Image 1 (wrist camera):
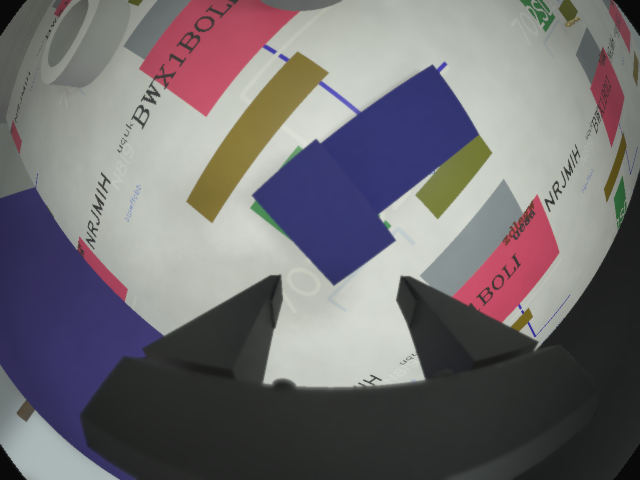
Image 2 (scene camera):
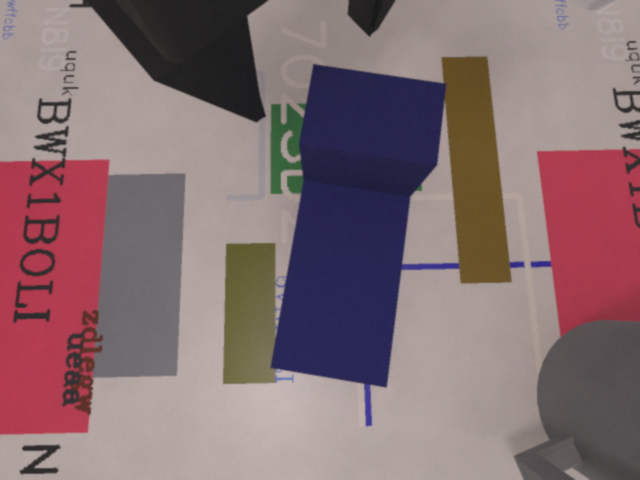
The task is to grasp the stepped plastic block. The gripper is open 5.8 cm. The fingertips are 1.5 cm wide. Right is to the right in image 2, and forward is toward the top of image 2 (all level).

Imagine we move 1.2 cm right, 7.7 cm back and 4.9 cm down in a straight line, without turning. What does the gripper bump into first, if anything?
The stepped plastic block
